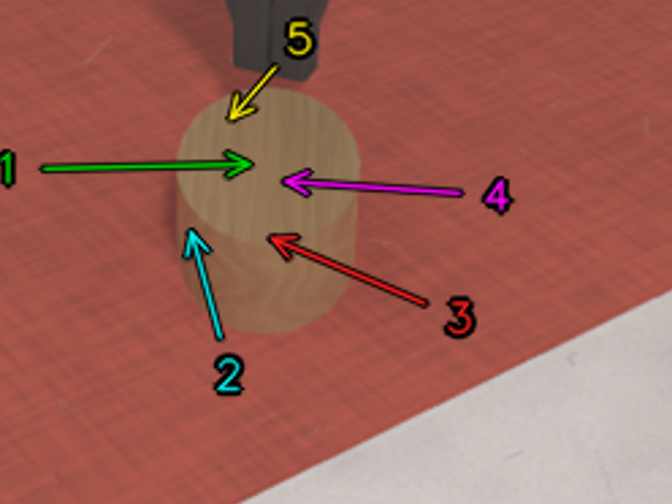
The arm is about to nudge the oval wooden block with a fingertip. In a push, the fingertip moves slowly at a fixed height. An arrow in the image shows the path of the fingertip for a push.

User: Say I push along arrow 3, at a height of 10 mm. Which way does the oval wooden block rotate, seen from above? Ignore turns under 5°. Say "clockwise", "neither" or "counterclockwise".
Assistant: clockwise
